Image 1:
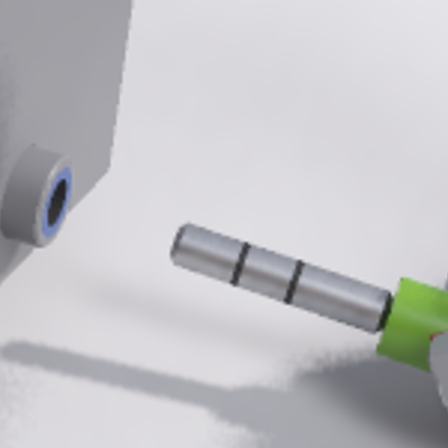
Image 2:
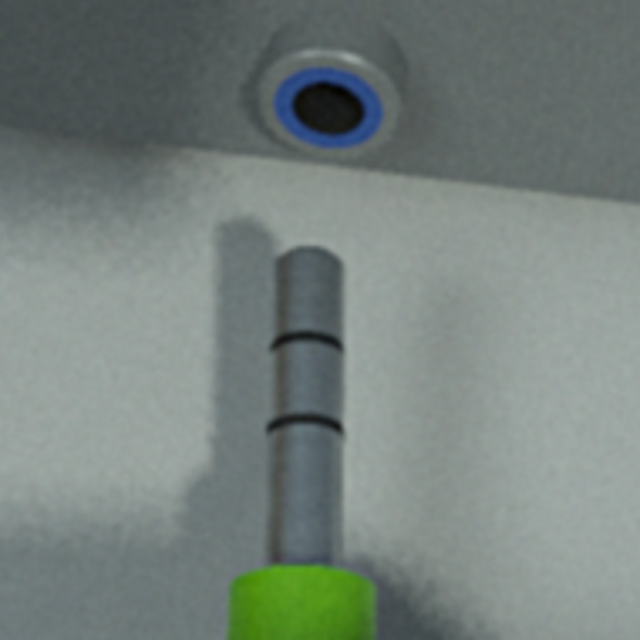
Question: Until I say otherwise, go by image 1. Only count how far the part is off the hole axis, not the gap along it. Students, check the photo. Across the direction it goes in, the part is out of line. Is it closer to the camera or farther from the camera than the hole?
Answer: Farther

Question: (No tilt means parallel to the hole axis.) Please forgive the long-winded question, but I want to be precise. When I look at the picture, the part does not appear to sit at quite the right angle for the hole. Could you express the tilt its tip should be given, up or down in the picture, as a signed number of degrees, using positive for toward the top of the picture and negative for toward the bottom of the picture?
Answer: -2°

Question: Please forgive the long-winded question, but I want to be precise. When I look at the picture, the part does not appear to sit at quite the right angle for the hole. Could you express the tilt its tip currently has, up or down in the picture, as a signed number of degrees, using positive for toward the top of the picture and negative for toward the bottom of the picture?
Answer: +2°

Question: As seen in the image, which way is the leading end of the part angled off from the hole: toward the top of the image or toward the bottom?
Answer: top

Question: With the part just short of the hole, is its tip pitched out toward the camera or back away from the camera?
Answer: Out toward the camera

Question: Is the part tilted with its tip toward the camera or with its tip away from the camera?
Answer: It's tilted 10° with its tip toward the camera.

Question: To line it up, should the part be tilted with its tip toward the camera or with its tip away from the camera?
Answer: Tilt it 10° with its tip away from the camera.
